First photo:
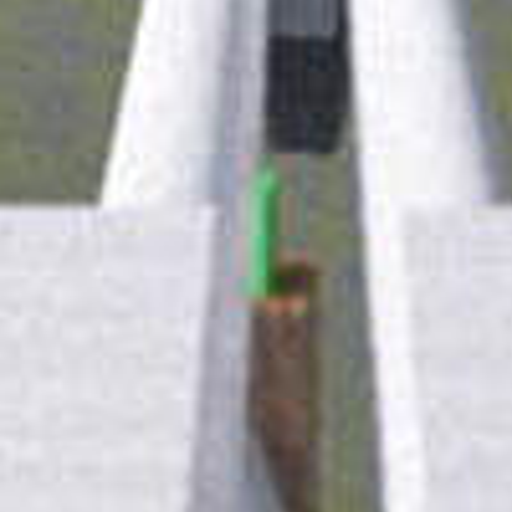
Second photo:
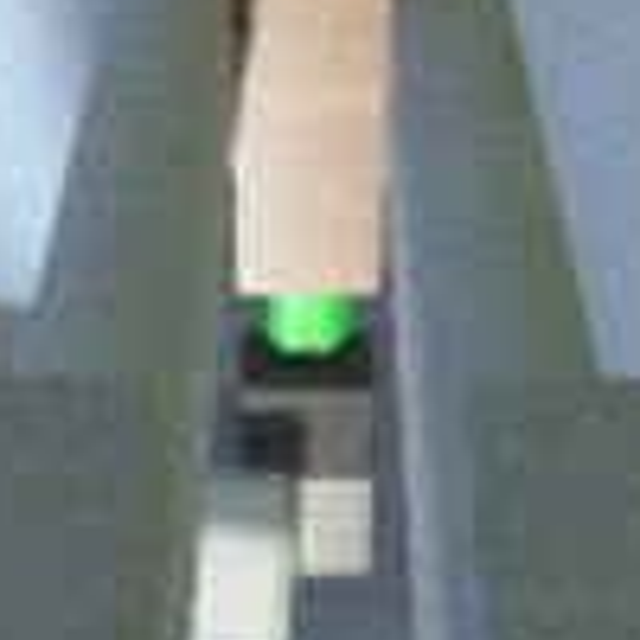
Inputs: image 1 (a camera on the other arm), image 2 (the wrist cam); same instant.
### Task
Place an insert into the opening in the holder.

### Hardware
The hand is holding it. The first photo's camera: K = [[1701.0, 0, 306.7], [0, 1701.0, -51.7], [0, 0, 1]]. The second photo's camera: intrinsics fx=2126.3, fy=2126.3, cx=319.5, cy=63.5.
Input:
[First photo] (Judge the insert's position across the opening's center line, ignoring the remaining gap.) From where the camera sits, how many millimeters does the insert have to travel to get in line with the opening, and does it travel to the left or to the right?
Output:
4.2 mm, to the right
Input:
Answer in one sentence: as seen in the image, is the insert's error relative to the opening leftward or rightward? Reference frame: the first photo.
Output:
Its error is leftward.
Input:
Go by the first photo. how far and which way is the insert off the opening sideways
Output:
4.2 mm left
